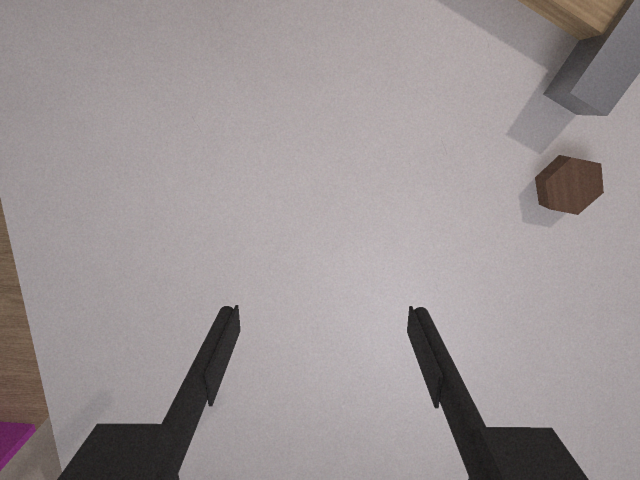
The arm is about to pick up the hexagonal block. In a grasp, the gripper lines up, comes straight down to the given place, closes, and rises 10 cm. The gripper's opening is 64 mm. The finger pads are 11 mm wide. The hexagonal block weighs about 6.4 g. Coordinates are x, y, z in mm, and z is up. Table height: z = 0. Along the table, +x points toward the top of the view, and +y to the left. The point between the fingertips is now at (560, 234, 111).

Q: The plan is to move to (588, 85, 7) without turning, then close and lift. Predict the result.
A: It's held firmly, and lifts cleanly.
